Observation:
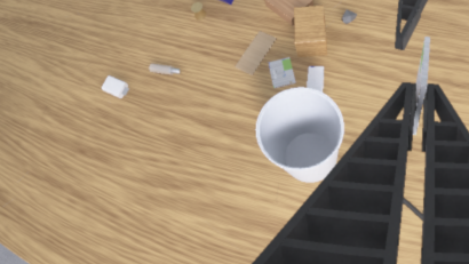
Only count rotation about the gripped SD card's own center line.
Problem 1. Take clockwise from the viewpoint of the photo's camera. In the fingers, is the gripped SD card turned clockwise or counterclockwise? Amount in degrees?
Clockwise, 6.9 deg
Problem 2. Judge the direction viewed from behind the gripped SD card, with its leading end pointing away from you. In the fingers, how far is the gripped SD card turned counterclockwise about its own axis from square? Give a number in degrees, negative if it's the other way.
-6.9
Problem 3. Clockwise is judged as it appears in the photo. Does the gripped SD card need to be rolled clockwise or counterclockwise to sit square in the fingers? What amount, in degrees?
Counterclockwise, 6.9 deg
